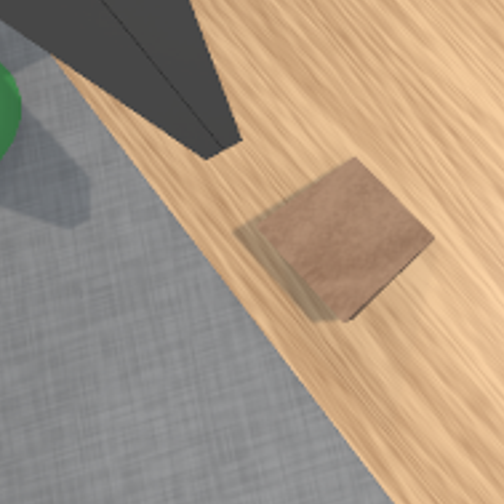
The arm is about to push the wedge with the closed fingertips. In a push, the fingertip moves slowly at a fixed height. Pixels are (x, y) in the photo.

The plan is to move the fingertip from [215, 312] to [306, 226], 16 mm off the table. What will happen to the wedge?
It slides, and turns clockwise by about 35° (seen from above).
